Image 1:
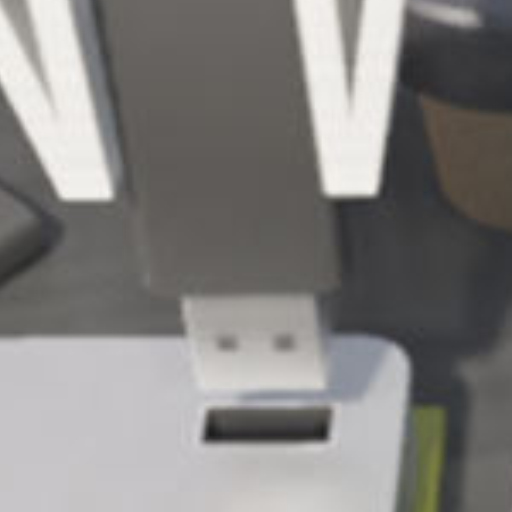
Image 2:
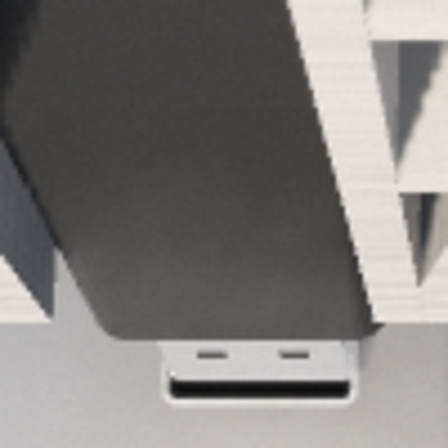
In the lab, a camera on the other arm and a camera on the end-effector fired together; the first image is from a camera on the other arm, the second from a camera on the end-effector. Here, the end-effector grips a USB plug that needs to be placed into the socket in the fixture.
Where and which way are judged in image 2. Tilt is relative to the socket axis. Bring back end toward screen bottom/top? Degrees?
Toward screen bottom, 9°

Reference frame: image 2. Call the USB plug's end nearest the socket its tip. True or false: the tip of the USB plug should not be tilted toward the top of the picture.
False

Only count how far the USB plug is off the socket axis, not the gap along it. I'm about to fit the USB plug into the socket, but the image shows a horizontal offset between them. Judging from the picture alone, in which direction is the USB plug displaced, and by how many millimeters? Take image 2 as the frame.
Right, 0.8 mm.
